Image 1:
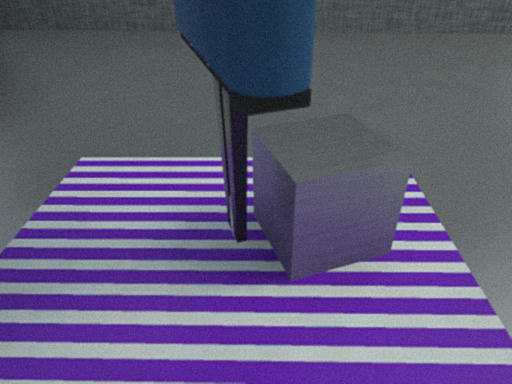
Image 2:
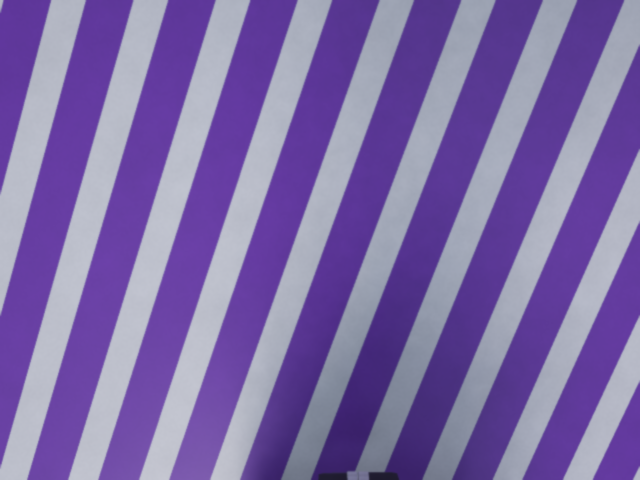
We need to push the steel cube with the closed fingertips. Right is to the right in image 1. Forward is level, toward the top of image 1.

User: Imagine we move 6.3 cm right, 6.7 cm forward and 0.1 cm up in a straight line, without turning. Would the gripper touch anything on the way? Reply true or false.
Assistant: true
